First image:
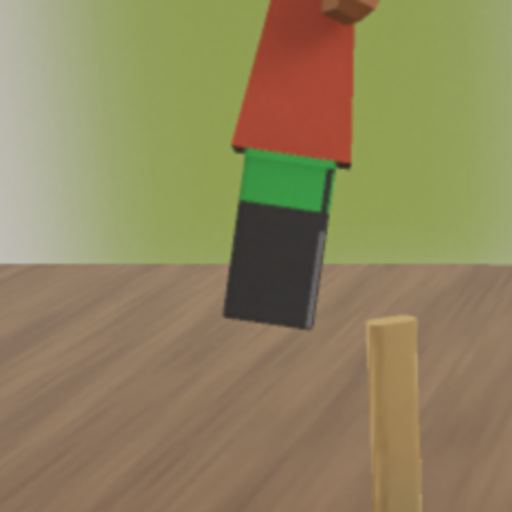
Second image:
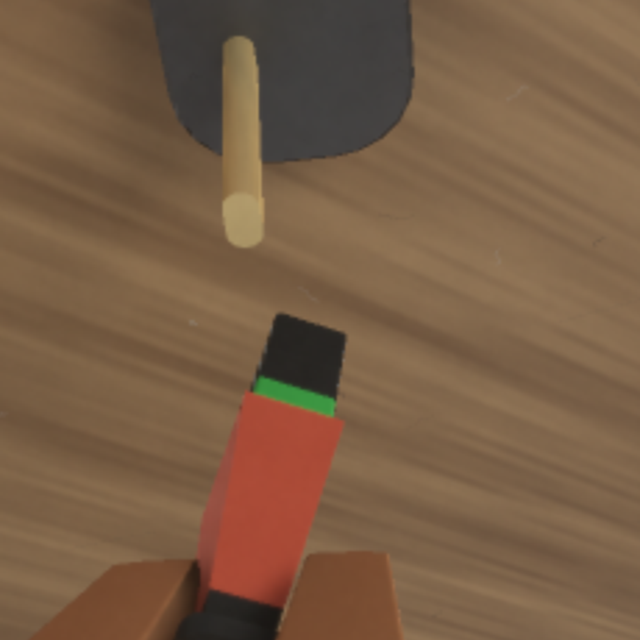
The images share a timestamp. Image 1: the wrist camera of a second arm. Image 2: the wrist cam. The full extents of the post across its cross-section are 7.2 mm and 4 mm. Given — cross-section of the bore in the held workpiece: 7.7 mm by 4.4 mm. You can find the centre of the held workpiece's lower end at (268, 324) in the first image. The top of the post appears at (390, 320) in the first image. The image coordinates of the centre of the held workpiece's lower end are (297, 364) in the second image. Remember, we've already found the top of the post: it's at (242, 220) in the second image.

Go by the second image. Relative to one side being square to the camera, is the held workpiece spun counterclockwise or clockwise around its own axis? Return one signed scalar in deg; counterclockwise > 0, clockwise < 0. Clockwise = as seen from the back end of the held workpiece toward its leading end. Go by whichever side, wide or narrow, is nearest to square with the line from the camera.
-5.4
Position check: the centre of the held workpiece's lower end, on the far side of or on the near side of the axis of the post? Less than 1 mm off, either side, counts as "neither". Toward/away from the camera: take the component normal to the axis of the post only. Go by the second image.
Far side
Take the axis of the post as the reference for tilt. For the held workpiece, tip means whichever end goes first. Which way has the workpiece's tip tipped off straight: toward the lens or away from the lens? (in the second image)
Away from the lens, by 14.6°.
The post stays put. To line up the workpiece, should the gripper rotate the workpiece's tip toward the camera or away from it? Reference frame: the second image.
Rotate the tip 14.6° toward the camera.
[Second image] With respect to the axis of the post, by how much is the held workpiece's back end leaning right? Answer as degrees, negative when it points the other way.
-8.7
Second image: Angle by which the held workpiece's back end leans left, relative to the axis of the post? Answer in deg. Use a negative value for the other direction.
8.7
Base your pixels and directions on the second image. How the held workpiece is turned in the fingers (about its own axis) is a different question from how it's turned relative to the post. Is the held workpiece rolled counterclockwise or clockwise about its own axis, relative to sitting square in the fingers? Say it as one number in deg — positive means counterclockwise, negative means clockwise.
-22.8
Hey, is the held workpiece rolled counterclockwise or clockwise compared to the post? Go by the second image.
Clockwise
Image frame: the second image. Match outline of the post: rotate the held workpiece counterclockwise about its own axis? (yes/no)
Yes
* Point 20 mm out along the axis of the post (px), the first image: (385, 174)
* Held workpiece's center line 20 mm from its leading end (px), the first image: (290, 171)
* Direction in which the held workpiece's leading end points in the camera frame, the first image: [-0.15, 0.98, 0.11]
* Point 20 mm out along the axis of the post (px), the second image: (244, 345)
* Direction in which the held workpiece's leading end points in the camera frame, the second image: [-0.02, -0.39, 0.92]
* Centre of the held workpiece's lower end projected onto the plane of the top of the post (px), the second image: (296, 348)
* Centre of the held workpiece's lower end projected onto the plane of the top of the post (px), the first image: (269, 344)
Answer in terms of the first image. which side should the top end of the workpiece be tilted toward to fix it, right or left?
left
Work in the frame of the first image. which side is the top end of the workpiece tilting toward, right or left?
right
